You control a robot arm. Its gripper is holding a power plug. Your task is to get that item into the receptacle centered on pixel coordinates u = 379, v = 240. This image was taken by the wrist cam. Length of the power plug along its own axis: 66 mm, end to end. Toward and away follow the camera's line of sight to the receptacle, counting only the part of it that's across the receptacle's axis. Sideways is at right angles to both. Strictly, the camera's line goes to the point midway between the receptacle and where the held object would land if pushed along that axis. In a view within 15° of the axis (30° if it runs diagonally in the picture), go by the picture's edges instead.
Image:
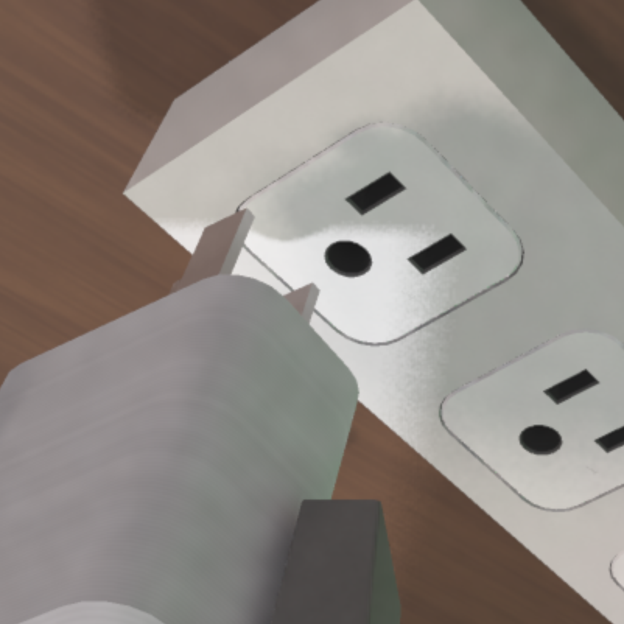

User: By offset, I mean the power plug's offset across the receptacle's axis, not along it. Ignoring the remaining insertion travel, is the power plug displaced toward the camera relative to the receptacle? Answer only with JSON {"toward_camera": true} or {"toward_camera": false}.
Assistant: {"toward_camera": true}

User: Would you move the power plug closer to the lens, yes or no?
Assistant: No

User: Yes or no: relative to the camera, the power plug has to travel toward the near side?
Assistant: No

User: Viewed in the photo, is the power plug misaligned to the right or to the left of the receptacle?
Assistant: Left

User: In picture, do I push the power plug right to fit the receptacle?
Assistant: Yes

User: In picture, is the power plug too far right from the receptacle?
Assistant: No

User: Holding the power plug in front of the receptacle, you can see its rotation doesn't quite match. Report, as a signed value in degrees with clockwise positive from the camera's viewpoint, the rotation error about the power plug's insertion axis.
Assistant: +7 degrees
